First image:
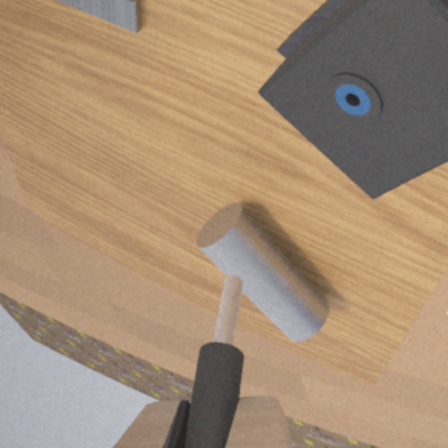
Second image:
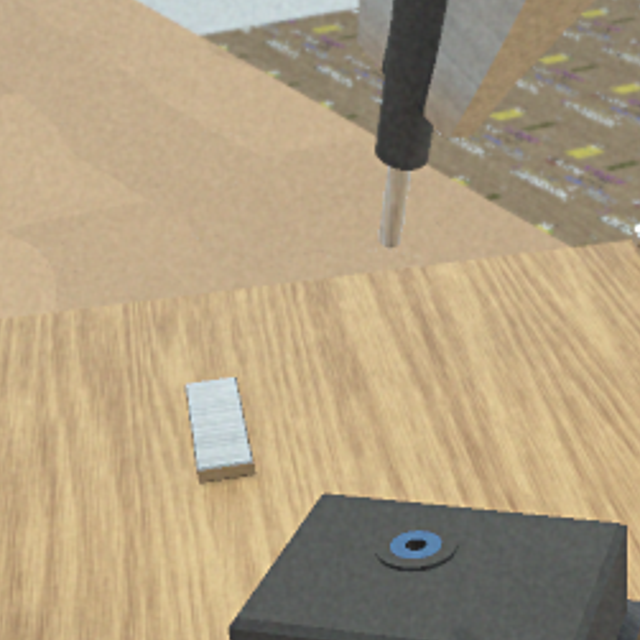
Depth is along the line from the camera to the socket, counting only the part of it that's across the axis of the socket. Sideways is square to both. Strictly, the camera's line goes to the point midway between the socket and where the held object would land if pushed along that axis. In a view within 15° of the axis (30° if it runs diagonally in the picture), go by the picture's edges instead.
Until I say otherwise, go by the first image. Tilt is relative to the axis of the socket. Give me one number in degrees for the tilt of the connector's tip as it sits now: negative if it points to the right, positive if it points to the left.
+16°
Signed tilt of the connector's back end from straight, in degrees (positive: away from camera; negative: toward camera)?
-14°
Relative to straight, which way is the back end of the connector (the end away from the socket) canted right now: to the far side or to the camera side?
Camera side
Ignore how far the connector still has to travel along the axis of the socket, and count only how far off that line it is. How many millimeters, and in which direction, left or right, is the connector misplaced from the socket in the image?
0.6 mm, left
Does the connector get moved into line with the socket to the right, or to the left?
right
